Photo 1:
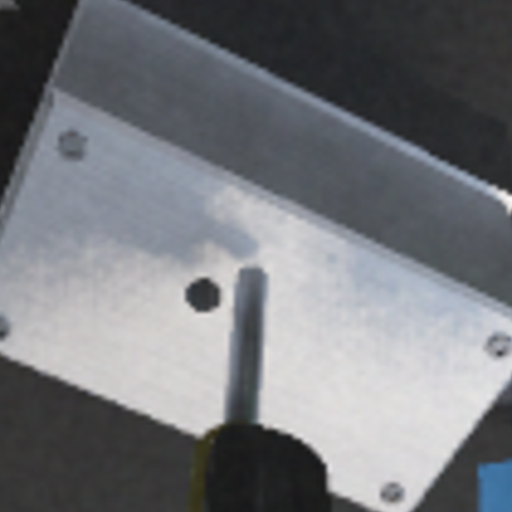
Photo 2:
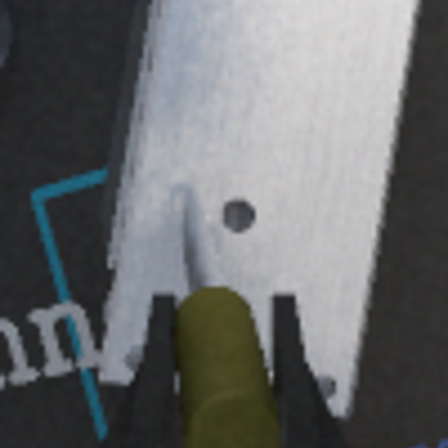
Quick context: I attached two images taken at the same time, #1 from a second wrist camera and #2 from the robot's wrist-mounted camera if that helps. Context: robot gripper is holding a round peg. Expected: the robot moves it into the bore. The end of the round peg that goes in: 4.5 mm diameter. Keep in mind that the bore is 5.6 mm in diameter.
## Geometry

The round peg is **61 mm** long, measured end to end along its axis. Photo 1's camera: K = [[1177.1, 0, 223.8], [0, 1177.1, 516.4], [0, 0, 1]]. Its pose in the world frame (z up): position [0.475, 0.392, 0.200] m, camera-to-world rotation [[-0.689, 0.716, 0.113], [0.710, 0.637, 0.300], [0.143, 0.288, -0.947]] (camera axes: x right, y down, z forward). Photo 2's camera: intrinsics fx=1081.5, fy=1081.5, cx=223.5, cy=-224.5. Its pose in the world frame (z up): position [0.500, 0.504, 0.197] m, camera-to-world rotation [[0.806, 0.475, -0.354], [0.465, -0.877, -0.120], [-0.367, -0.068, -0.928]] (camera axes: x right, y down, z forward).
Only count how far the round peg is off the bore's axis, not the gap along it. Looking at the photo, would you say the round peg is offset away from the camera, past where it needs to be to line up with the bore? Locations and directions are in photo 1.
No

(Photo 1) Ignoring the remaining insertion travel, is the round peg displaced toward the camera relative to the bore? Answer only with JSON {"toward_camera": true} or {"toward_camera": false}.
{"toward_camera": true}

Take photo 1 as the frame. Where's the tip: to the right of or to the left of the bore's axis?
Right

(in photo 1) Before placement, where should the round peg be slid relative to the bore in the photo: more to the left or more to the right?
It should be slid more to the left.

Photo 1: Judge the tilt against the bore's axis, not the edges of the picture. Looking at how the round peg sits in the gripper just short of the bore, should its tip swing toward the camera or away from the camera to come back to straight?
Its tip should swing 4° away from the camera.

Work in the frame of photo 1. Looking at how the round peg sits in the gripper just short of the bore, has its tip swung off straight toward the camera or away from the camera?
Its tip has swung 4° toward the camera.
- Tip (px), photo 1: (251, 279)
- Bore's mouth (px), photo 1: (203, 295)
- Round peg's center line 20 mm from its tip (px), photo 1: (245, 363)
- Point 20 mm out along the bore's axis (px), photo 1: (196, 367)
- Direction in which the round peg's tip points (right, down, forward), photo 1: [0.06, -0.67, 0.74]
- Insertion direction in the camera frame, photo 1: [0.04, -0.62, 0.78]
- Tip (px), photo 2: (189, 202)
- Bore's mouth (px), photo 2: (238, 215)
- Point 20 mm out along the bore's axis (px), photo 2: (245, 271)
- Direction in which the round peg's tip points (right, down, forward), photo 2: [-0.11, 0.00, 0.99]
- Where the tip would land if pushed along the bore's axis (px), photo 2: (189, 185)
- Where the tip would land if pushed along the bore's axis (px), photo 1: (252, 256)

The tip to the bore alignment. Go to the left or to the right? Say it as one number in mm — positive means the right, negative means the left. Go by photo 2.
+7.6

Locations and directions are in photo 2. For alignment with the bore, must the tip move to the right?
Yes
